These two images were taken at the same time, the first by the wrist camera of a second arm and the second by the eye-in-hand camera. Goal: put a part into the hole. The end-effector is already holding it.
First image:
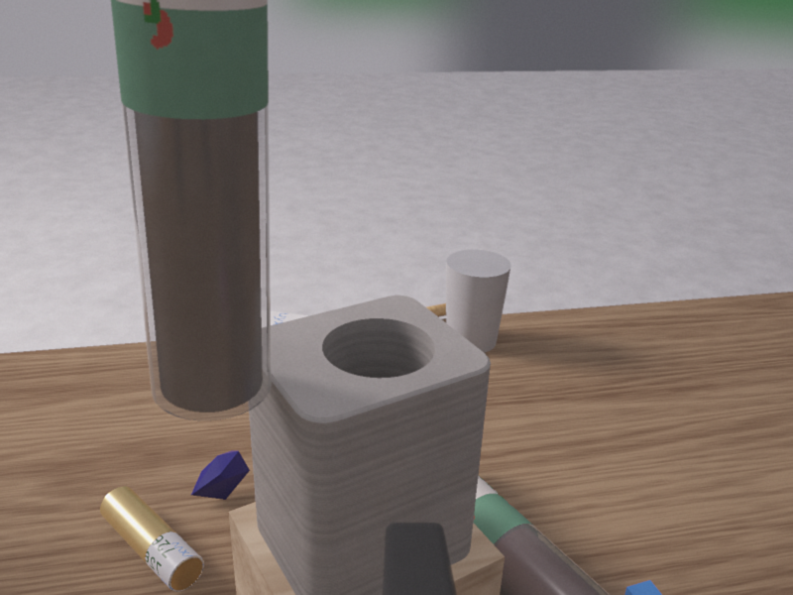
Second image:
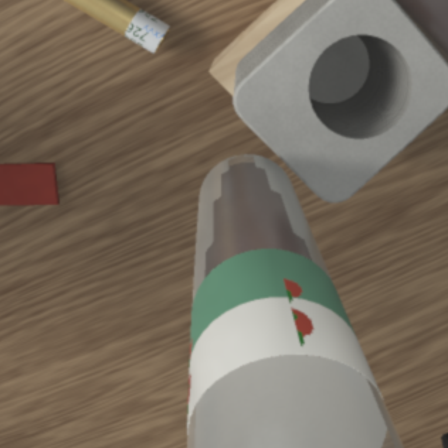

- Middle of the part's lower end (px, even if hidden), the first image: (212, 388)
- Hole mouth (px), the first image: (378, 346)
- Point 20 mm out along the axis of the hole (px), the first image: (380, 277)
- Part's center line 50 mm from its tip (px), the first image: (201, 183)
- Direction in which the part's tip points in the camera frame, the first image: [-0.07, 0.88, 0.47]
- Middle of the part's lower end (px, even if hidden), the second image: (246, 199)
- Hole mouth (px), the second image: (361, 87)
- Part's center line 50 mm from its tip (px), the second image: (259, 276)
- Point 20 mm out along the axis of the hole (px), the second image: (376, 99)
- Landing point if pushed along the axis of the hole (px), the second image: (246, 197)
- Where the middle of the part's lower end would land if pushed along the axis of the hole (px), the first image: (213, 395)
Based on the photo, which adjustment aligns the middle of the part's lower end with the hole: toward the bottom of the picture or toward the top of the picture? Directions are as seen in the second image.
Up
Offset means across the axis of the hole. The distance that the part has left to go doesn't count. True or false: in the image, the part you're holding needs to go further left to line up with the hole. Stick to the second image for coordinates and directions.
False
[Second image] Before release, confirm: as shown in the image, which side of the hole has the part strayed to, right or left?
Left
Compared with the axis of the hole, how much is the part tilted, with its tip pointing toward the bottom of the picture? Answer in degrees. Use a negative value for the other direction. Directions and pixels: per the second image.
0.1
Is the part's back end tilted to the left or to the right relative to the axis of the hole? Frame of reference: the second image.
Right
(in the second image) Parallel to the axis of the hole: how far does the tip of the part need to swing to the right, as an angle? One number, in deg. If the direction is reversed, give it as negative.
2.2
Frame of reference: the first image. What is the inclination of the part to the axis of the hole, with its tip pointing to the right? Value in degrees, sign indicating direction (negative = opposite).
-2.1
